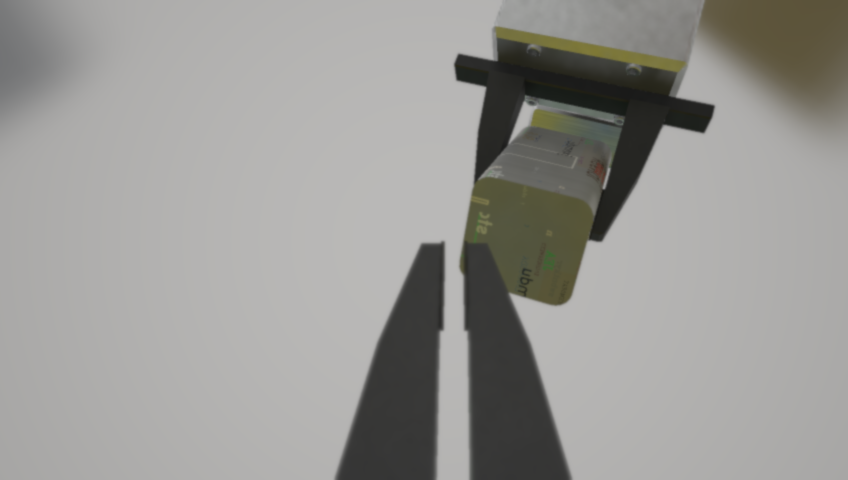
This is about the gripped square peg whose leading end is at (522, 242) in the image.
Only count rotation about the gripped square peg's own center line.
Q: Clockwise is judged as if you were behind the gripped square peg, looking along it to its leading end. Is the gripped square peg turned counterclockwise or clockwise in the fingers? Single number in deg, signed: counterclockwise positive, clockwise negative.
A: 0
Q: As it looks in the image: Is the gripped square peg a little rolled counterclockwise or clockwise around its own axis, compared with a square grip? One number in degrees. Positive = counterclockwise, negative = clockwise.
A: 0
